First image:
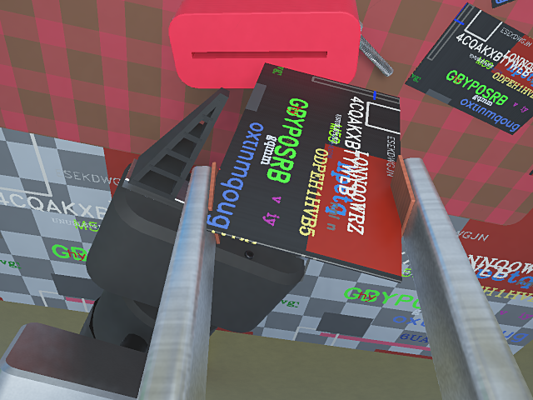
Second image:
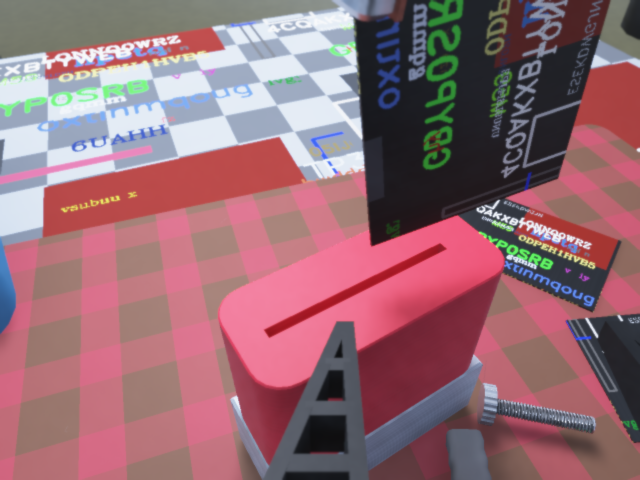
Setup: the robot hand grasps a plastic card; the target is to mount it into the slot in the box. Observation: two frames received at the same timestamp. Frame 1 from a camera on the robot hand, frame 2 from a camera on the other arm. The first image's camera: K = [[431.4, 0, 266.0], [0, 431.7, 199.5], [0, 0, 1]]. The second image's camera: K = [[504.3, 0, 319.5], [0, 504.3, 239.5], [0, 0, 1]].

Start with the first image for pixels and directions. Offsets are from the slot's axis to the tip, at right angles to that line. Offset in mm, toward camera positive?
-1.9 mm

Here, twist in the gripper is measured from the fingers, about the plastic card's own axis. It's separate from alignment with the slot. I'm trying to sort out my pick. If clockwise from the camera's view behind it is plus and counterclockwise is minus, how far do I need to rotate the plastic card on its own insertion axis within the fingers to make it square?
-12°

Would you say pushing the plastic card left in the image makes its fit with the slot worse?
No

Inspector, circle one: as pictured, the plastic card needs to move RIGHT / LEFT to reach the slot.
Left

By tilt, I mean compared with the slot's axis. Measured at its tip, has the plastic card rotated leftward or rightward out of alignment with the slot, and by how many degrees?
Rightward, 8°

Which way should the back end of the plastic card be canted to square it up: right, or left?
It should be canted right.

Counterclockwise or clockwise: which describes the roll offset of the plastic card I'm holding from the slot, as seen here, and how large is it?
Clockwise, 12°.

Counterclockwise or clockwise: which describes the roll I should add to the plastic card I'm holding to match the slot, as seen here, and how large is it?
Counterclockwise, 12°.

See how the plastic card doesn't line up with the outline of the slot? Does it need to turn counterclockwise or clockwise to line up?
counterclockwise
